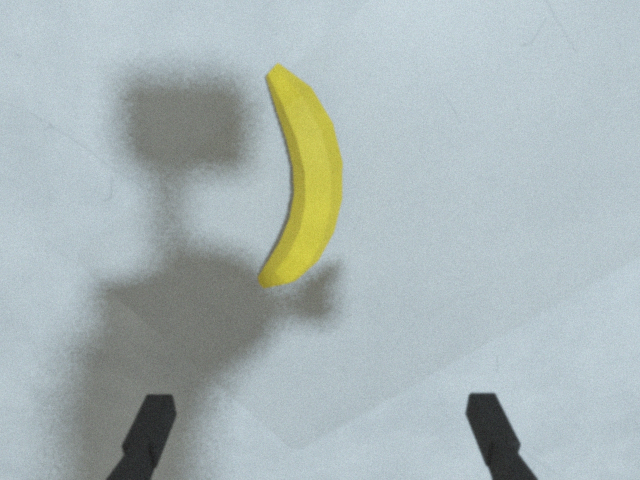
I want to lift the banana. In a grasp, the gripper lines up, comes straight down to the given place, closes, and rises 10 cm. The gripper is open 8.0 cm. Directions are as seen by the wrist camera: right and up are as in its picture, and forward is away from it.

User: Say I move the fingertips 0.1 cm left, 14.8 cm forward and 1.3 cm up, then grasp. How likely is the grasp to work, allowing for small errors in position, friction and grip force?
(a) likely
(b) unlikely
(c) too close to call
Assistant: b

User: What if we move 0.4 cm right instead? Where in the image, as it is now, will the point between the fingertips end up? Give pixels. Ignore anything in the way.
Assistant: (336, 403)

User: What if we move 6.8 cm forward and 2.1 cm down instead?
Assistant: (320, 392)

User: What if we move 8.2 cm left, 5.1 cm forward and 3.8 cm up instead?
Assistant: (113, 258)

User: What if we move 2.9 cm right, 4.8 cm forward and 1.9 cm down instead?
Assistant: (395, 406)
